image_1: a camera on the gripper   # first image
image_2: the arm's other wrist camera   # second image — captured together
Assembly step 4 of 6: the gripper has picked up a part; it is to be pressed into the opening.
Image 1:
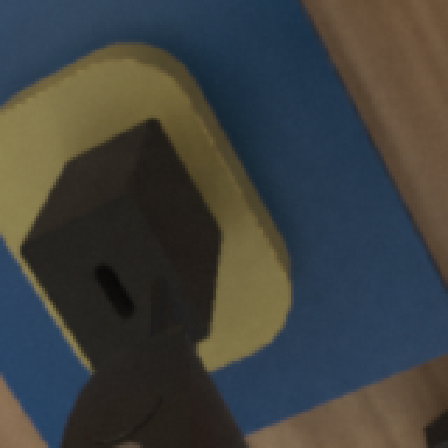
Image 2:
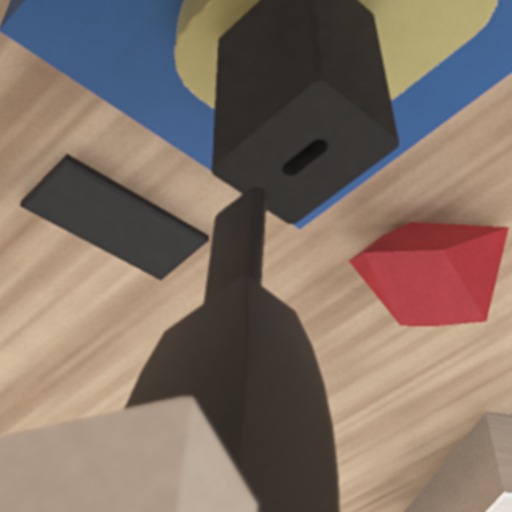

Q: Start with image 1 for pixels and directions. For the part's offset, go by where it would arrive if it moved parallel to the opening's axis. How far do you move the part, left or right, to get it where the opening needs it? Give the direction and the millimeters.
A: 7 mm left
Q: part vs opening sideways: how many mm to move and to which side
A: 7 mm, left
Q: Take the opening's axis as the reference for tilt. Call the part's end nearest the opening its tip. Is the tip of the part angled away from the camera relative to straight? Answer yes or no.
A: yes
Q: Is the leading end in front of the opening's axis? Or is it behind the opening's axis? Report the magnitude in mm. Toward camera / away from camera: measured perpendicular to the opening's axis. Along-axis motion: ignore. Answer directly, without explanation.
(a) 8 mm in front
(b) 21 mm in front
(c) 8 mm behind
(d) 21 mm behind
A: a
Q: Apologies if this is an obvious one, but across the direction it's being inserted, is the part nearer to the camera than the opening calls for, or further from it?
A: nearer
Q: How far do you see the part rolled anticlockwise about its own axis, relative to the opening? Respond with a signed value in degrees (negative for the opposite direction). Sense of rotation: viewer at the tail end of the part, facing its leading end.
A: -2.1
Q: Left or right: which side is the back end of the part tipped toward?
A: Right
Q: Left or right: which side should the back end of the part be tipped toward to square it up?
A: Left
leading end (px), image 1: [173, 307]
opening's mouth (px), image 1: [115, 291]
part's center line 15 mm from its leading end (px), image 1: [175, 376]
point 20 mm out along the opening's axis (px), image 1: [88, 375]
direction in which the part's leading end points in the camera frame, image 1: [0.01, -0.35, 0.94]
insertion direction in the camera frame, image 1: [0.11, -0.37, 0.92]
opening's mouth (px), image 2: [304, 157]
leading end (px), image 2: [240, 206]
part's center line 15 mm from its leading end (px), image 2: [231, 302]
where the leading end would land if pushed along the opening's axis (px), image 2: [241, 121]
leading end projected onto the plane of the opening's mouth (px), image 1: [185, 249]
